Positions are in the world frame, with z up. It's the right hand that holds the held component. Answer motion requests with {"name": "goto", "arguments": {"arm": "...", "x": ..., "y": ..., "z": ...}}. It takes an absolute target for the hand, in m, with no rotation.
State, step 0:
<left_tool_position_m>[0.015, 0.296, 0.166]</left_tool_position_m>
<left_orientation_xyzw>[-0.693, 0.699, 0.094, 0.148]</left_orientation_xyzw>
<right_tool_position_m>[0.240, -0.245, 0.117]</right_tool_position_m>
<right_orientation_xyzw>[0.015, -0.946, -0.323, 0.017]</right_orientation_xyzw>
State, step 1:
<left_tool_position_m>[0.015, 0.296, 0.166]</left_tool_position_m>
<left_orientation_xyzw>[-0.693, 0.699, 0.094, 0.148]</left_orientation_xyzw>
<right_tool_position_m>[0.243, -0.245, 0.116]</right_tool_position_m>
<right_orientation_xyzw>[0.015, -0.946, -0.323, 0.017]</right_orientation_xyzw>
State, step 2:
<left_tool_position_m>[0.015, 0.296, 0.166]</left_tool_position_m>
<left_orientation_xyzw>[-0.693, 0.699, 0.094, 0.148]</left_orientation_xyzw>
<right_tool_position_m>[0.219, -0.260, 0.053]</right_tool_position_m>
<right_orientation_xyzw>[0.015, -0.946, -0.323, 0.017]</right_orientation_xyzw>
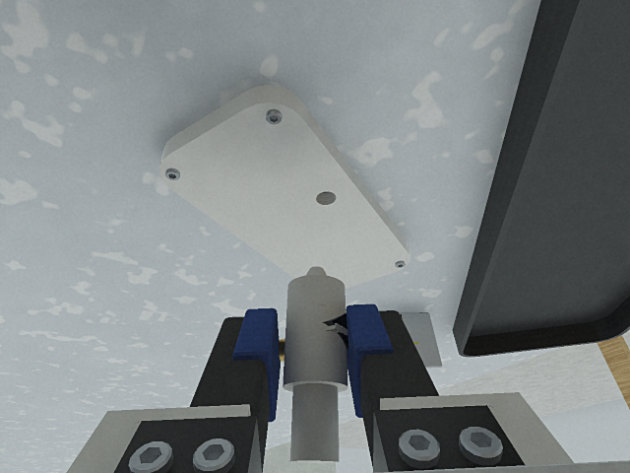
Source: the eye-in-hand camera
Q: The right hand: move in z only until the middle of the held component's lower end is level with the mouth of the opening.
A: {"name": "goto", "arguments": {"arm": "right", "x": 0.219, "y": -0.260, "z": 0.024}}

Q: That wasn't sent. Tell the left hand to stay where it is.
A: {"name": "goto", "arguments": {"arm": "left", "x": 0.015, "y": 0.296, "z": 0.166}}

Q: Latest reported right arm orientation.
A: [0.015, -0.946, -0.323, 0.017]
